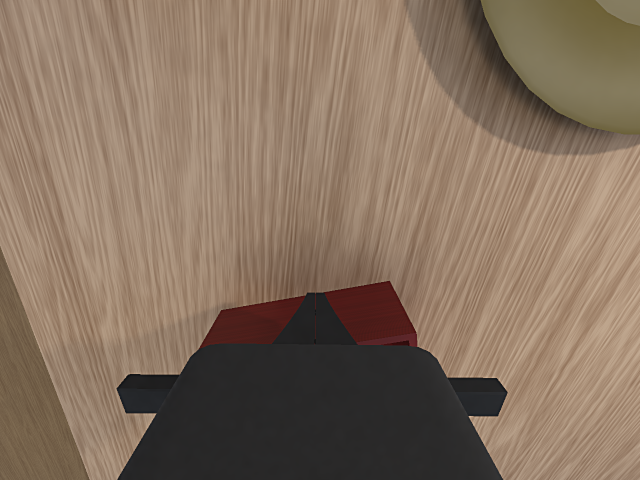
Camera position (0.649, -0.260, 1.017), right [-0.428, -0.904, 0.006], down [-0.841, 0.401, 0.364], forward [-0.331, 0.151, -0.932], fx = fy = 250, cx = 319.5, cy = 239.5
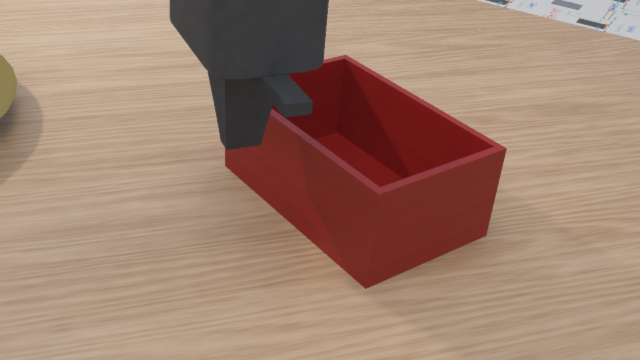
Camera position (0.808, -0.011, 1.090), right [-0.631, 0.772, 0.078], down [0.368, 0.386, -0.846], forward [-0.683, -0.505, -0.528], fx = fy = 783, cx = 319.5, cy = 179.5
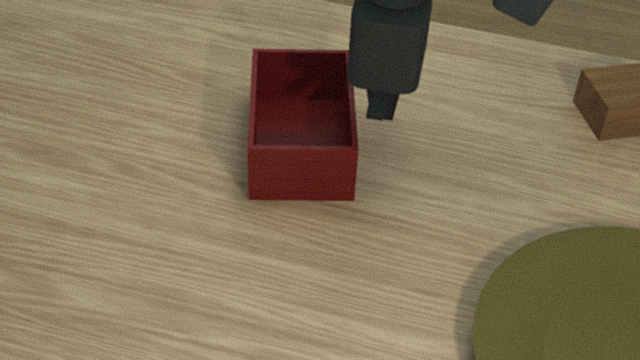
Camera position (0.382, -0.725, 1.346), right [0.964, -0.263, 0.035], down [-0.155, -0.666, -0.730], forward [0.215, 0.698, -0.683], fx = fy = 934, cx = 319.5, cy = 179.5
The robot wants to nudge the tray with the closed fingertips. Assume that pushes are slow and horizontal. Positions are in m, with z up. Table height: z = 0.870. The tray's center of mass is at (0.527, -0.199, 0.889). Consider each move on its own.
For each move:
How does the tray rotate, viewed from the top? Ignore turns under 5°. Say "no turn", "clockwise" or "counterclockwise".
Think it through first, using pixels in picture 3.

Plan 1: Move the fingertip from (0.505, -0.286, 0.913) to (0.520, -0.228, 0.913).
Center of mass: (301, 127)
Path: (302, 186) to (302, 128)
The line of the push goes through the center of mass.
That leaves almost no lever to turn it.
Answer: no turn

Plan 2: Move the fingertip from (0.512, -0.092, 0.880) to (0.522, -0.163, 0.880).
Center of mass: (301, 127)
Path: (252, 59) to (283, 109)
The line of the push goes through the center of mass.
That leaves almost no lever to turn it.
Answer: no turn
